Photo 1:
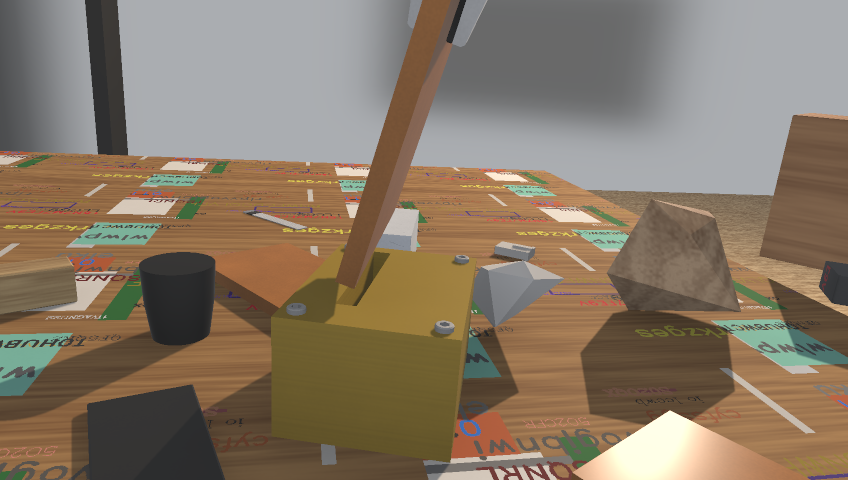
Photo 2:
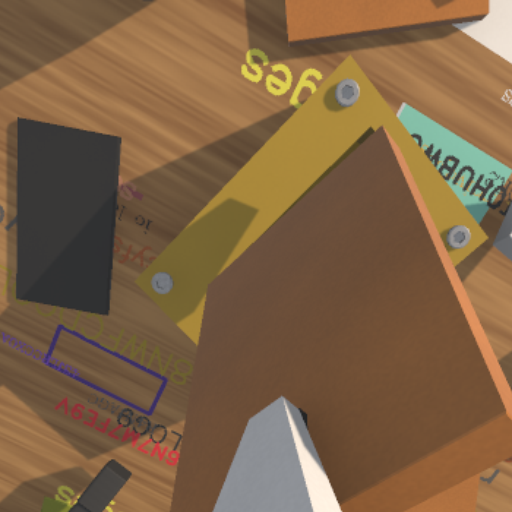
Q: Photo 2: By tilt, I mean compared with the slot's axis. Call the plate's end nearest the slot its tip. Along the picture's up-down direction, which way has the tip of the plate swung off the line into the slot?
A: Upward
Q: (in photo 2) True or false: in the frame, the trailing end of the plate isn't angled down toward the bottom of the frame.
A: False
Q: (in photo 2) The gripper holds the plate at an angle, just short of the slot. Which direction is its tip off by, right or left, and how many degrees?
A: Left, 2 degrees
